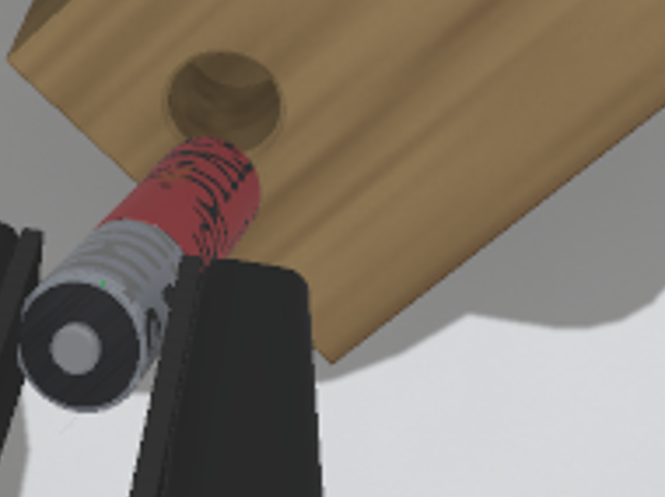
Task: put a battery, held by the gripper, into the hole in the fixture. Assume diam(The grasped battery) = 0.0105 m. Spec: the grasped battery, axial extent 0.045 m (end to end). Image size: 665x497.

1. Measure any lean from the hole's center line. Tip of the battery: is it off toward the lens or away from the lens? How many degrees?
Away from the lens, 13.9°

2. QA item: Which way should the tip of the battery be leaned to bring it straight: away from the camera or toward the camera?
The tip should be leaned 13.9° toward the camera.

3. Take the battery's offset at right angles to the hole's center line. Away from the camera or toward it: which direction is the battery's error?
Away from the camera.

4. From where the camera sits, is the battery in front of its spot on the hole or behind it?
behind

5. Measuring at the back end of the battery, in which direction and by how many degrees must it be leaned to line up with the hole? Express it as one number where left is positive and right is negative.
-9.5°

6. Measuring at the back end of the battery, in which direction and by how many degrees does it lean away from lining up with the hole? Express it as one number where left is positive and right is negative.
+9.5°
